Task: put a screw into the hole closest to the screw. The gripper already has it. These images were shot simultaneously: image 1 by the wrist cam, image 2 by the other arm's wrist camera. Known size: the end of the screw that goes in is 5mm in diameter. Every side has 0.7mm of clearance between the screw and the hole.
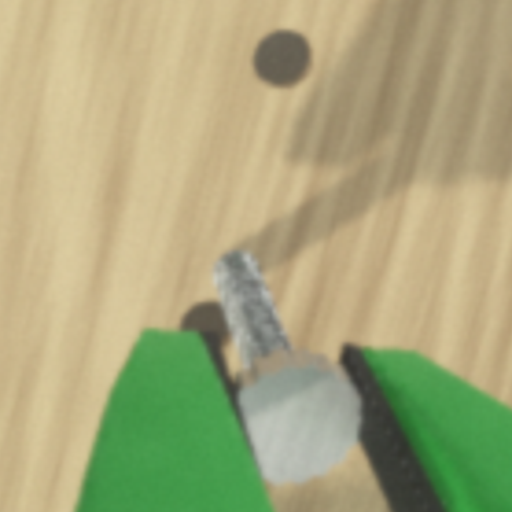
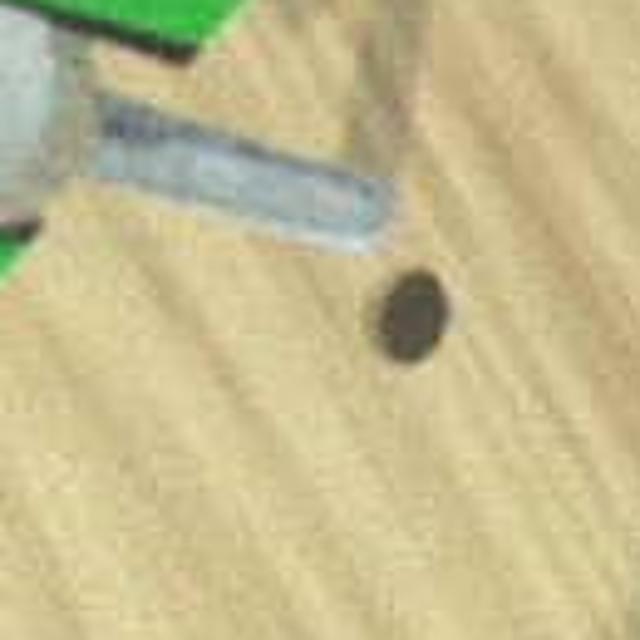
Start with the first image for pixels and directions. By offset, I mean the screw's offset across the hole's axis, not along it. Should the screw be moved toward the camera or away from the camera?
away from the camera

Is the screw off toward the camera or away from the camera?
toward the camera

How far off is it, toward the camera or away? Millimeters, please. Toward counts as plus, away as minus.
+5.7 mm

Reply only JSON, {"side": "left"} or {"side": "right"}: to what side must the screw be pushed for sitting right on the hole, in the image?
{"side": "left"}

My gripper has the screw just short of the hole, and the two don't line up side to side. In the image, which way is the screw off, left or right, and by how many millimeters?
Right, 4.5 mm

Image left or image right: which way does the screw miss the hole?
Image right
